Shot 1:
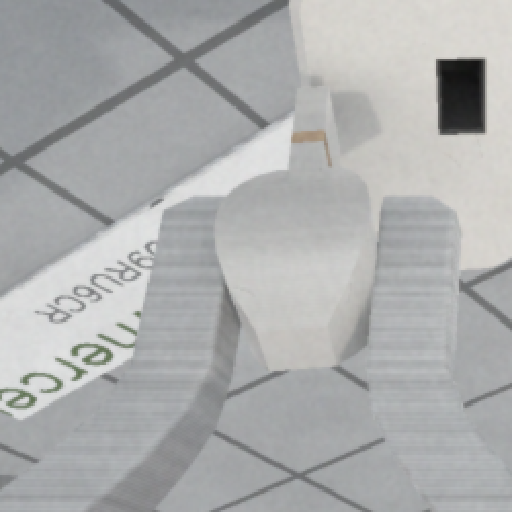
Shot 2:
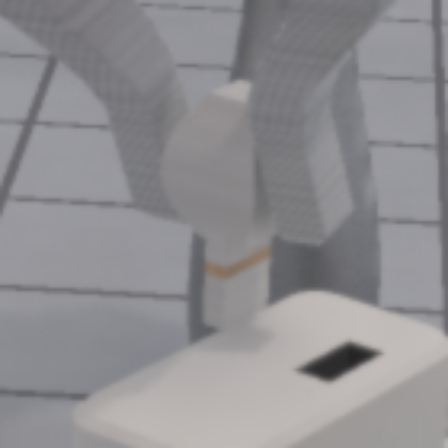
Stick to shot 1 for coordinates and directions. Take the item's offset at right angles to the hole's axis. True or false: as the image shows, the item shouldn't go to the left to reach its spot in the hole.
True
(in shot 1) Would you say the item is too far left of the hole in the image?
Yes
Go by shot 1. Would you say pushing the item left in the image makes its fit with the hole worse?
Yes
